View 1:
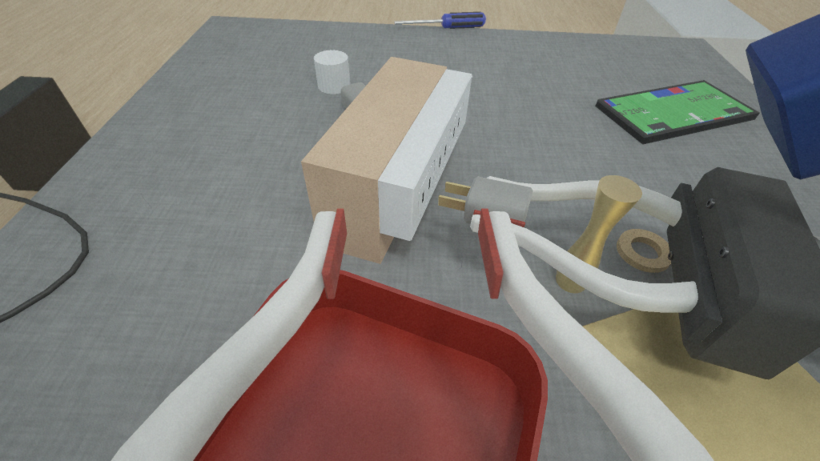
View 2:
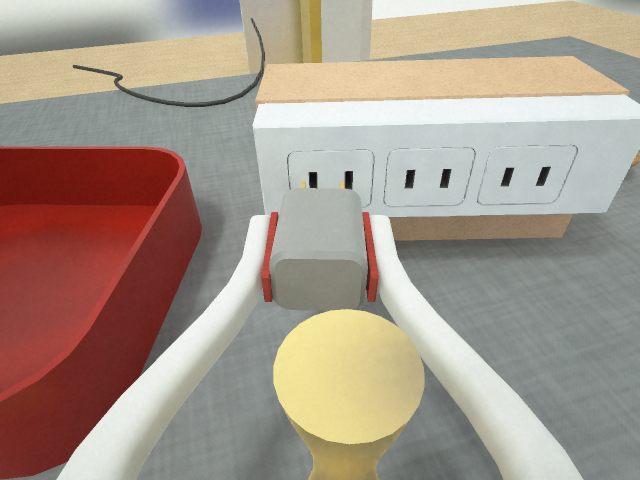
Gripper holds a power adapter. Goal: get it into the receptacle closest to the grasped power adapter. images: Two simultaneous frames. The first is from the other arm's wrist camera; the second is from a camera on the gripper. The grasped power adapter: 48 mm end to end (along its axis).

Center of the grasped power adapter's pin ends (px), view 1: (442, 193)
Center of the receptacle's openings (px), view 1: (426, 190)
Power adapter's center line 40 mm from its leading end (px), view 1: (513, 208)
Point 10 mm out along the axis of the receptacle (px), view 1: (443, 194)
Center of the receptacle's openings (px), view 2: (330, 181)
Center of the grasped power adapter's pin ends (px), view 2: (322, 188)
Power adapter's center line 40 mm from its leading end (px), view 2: (319, 266)
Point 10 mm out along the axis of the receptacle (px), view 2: (331, 196)
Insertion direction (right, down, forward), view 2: [0.00, -0.64, 0.77]
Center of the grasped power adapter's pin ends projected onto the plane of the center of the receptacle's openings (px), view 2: (322, 173)
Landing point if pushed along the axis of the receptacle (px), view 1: (425, 189)
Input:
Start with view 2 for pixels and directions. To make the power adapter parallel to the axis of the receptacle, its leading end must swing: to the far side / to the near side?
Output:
Near side
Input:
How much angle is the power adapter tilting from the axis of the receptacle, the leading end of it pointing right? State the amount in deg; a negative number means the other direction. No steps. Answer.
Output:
+2
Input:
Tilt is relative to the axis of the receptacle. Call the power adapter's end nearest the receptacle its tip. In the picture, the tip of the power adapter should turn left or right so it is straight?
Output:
left
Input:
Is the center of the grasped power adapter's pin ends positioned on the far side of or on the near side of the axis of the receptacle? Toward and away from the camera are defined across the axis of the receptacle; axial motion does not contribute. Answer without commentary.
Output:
Near side
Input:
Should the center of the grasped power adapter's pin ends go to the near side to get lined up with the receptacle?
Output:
No
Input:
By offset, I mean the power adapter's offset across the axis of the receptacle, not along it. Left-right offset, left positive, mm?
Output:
2.9 mm
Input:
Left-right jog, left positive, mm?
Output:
-2.9 mm
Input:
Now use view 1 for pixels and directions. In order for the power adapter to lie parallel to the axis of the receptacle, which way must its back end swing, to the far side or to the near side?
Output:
Far side
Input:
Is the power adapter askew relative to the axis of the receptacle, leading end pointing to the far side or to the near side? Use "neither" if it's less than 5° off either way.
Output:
neither
